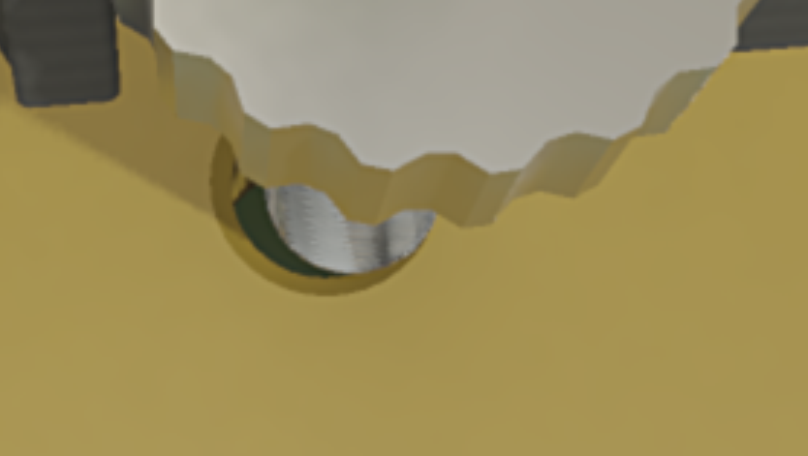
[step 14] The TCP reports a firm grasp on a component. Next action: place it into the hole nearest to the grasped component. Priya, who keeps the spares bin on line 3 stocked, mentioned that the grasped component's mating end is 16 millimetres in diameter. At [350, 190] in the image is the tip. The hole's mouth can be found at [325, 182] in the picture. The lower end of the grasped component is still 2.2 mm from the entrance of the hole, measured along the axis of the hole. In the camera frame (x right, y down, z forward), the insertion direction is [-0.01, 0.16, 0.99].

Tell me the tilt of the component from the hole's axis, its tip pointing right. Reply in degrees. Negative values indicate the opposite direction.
2
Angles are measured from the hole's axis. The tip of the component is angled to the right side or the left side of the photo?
It is angled to the right side.
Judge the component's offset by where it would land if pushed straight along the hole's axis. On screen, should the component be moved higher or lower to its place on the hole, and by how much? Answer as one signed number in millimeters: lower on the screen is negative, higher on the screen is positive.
+1.2 mm
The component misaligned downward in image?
Yes
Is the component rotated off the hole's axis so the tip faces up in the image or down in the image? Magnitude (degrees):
1 deg down
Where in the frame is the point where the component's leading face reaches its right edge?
[431, 190]
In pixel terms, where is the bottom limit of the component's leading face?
[351, 269]
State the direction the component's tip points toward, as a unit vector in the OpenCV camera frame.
[0.02, 0.17, 0.98]
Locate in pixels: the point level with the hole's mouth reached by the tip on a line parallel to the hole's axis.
[348, 195]
